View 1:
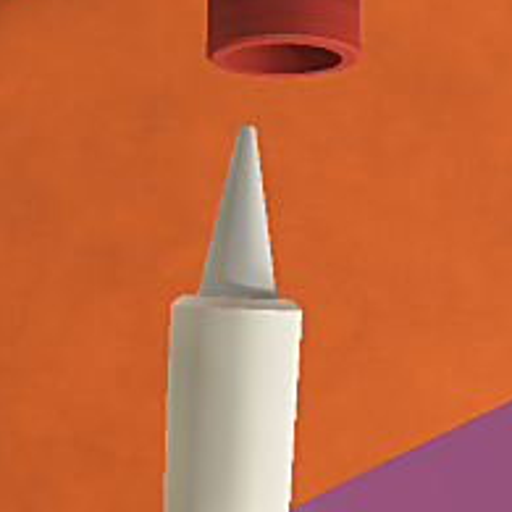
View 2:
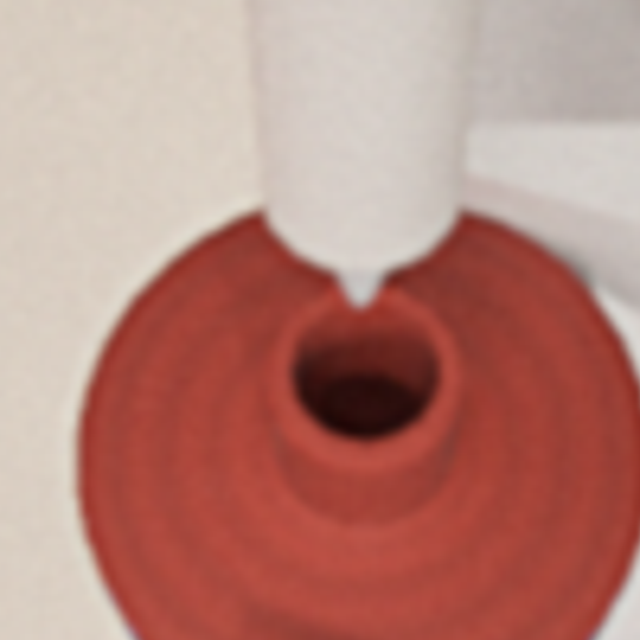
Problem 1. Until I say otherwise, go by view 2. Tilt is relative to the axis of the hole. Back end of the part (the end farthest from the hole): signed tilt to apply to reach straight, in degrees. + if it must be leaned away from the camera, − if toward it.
-4°
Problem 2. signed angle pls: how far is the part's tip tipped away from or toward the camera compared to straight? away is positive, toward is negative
-4°
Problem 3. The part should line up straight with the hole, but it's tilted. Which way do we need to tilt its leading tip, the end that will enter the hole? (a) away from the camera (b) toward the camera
a
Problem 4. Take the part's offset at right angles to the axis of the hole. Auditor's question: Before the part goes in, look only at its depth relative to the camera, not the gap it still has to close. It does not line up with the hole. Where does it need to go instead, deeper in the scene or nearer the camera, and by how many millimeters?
Nearer the camera, 3.8 mm
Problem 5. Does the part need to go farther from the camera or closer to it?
Closer to the camera, by 3.8 mm.
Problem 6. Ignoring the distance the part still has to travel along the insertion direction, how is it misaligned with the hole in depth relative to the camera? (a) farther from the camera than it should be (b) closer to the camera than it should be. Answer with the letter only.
a
